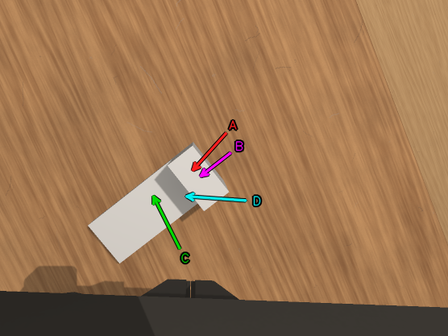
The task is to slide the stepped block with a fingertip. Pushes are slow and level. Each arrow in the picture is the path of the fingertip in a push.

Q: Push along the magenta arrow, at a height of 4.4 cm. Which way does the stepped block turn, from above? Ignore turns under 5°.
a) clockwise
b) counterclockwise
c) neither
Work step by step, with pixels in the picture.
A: The push goes from [230, 153] to [201, 175].
In the picture, it goes mostly left.
The center of mass is at [171, 192]. Projected to the push's height, it's at [169, 199].
The push's line passes through the center of mass.
Pushing left, through the center of mass, slides it with almost no turn.
Answer: c
